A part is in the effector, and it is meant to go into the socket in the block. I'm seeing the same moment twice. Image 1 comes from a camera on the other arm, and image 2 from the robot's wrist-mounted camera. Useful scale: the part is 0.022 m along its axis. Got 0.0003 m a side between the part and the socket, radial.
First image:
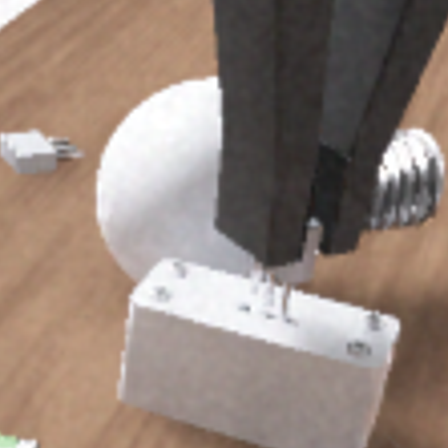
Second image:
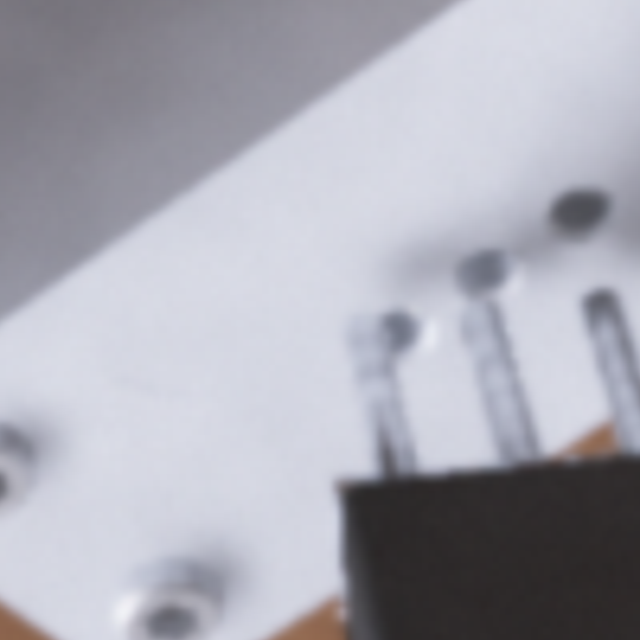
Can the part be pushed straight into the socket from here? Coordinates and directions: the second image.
Not yet. Roll the part 38° counterclockwise, as seen from its rear end. Move the part 0.8 mm right. Then slide it straight in.
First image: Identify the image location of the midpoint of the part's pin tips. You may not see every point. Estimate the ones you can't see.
(267, 304)
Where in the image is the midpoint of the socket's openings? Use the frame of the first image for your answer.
(268, 314)
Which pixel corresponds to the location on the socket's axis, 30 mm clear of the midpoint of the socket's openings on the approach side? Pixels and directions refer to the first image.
(294, 185)
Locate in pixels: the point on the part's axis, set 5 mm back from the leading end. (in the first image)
(271, 284)
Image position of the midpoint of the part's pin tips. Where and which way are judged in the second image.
(482, 316)
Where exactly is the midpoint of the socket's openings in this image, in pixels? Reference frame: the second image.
(489, 276)
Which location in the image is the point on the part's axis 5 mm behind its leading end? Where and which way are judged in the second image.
(509, 415)
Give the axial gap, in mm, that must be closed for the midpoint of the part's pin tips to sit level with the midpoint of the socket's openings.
2.0 mm
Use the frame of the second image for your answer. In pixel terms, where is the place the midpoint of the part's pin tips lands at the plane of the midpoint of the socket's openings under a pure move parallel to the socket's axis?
(471, 279)
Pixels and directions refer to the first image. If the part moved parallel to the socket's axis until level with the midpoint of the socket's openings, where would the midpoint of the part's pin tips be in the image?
(266, 312)
